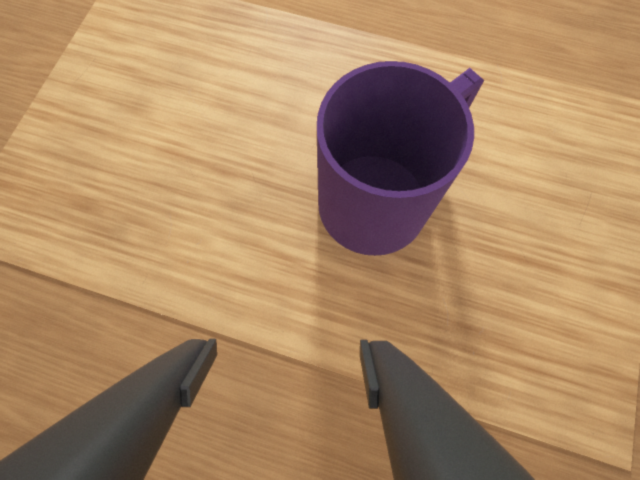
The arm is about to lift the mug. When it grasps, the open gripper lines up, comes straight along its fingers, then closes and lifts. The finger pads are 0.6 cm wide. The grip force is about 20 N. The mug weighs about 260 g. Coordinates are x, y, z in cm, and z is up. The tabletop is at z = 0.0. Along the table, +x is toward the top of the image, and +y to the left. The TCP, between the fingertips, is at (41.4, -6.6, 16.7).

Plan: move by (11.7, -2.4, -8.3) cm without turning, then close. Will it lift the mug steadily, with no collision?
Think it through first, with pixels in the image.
Open fingertips: (308, 144) and (382, 145)
Their height above the table: 8.4 cm
Way in: clear.
The fingers overlap it by 2.4 cm from their tips.
Width at the pads: 0.5 cm
Once gripped, the pads press on it about 10° from head-on.
Weight: about 260 g
Center of mass: (387, 171)
The pads can hold that.
Answer: Yes.

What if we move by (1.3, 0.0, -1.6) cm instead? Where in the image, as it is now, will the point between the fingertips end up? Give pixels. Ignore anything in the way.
(292, 310)

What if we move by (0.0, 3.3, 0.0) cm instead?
(176, 347)

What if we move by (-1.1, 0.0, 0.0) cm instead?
(287, 386)
